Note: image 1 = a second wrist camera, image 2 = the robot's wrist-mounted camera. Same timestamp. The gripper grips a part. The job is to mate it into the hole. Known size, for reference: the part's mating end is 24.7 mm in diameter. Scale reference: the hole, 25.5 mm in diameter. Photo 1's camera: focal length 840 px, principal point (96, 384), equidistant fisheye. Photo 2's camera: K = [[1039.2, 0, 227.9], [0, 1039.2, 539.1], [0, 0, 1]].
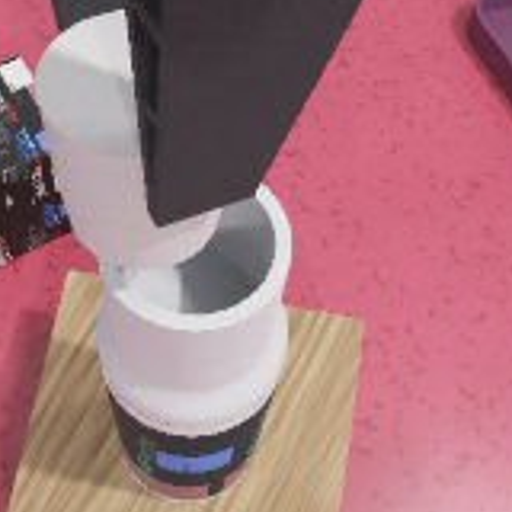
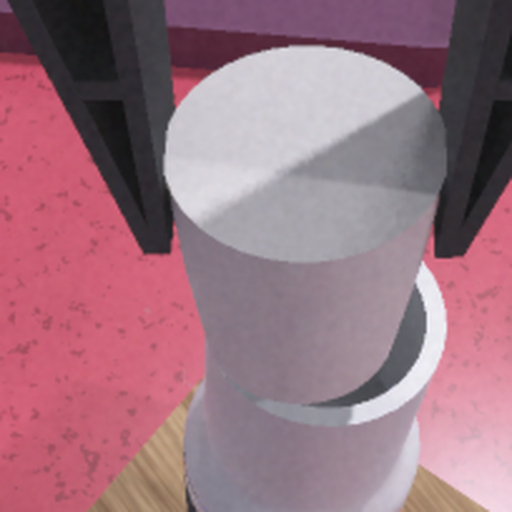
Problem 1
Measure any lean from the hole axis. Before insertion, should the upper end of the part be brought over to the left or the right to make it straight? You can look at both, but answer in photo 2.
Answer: right
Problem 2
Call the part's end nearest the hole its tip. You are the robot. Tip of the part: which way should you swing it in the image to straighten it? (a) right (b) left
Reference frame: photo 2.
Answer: b
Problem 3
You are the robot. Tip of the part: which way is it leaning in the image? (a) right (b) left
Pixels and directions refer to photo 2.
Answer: a
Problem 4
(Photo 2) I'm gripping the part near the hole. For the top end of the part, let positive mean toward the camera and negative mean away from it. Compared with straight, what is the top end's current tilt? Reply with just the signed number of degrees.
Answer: -4
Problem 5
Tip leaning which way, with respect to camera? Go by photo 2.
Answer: Toward the camera.
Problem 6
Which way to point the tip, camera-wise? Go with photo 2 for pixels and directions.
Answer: Away from the camera.
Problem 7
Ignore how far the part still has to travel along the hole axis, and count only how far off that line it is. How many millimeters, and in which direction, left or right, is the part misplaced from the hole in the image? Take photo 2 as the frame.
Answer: 2.9 mm, left
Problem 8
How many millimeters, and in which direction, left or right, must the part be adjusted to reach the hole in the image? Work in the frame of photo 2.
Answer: 2.9 mm, right
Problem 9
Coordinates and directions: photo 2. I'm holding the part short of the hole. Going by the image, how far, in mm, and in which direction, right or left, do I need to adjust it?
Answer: 2.9 mm, right
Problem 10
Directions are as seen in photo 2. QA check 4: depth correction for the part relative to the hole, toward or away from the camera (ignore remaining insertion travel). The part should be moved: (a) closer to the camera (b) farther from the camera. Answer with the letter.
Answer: b
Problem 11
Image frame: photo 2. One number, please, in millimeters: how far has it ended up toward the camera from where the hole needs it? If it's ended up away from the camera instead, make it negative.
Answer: +6.8 mm
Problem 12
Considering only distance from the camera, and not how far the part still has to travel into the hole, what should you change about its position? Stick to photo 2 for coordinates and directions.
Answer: Move it farther from the camera
